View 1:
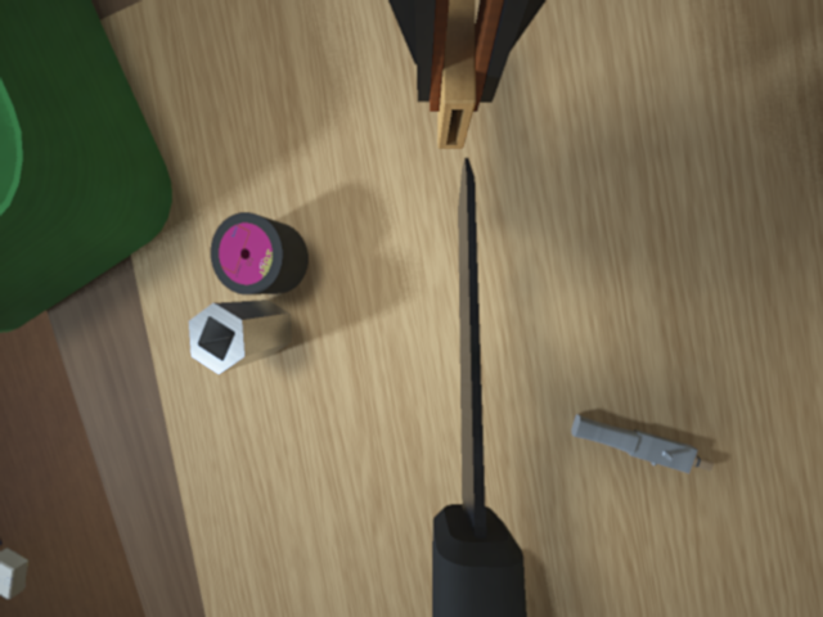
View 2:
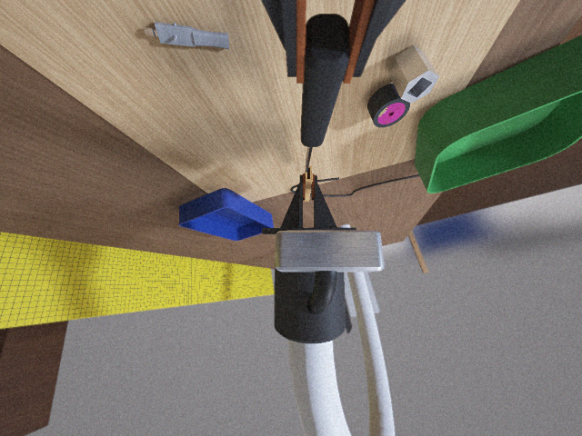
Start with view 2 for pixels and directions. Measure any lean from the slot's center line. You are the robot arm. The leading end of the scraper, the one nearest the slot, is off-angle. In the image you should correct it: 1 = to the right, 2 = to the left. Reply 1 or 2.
1

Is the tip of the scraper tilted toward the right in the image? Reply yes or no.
no

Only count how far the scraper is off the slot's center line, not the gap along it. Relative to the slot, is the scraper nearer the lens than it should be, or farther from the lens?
Farther

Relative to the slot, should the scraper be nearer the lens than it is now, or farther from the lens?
Nearer

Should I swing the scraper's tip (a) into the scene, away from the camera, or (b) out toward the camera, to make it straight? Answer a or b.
b

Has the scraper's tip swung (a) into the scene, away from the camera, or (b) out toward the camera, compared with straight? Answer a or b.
a

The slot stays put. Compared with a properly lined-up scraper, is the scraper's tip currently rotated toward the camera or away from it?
The tip is rotated 10° away from the camera.

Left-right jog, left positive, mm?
-2.8 mm

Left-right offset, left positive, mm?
2.8 mm

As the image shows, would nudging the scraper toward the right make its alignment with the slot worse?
No
